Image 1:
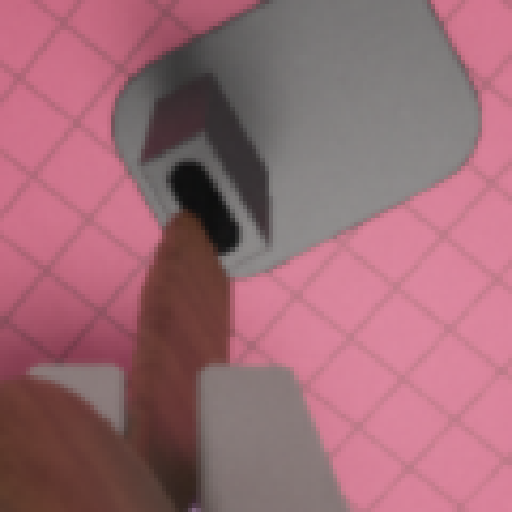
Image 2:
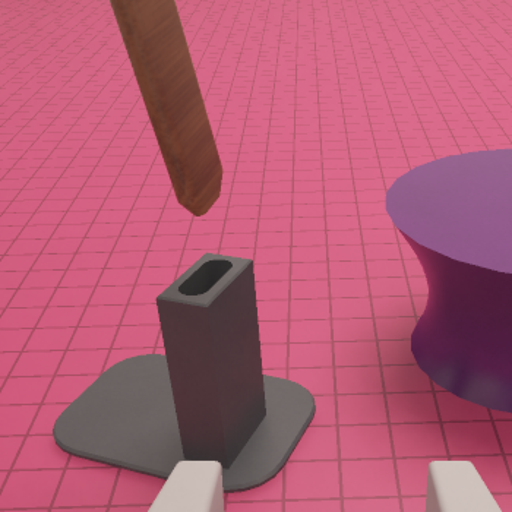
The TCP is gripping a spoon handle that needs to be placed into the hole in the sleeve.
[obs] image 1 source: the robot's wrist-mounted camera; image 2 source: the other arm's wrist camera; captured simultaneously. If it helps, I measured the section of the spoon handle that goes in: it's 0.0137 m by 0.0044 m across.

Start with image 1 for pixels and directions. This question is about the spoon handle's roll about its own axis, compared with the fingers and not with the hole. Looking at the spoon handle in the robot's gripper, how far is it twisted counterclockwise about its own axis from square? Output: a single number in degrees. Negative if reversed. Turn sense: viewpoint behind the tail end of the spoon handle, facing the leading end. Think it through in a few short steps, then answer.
Across its leading end, its midline runs from x=192, y=258 to x=209, y=248
Square in the fingers, that would run from x=191, y=253 to x=210, y=253
So it's rolled about 30° counterclockwise
Answer: 30
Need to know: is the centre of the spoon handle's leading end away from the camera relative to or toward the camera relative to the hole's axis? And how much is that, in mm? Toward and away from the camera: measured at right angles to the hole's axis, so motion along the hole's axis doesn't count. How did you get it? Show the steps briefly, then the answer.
Image 1: leading end at x=200, y=253, hole at x=204, y=208
Image 2: leading end at x=206, y=204, hole at x=206, y=276
Let g be the gap along the axis, d the offset away from image 1's camera, and s the offset to the right in image 1
s ≈ 0.1 mm
In image 1 it looks 6.2 mm out along the axis: 0.3 g + 0.96 d = 6.2
In image 2 it looks 13.2 mm out along the axis: 0.89 g + 0.18 d + 0.42 s = 13.2
Solving: g = 14.4 mm, d = 2.0 mm
Answer: Away, 2.0 mm
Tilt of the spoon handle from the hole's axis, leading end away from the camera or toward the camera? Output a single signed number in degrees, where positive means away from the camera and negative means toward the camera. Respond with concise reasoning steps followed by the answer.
If it were straight, the spoon handle would be seen about 19° from end-on
It's seen about 8° from end-on
Its tail end leans 19 - 8 = 11° toward the camera, so its leading end points away from the camera
Answer: 11
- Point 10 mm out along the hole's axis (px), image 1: x=202, y=229
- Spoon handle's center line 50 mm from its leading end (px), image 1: x=188, y=317
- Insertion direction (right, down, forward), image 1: [0.06, -0.30, 0.95]
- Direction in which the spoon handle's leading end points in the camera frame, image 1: [0.05, -0.12, 0.99]
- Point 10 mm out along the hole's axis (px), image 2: x=199, y=229
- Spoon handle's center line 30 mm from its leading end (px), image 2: x=155, y=37
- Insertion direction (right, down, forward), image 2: [0.02, 0.80, 0.60]
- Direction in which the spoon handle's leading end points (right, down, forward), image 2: [0.17, 0.72, 0.68]
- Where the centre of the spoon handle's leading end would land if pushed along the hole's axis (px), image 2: x=215, y=273
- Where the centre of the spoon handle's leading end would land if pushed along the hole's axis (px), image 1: x=204, y=222
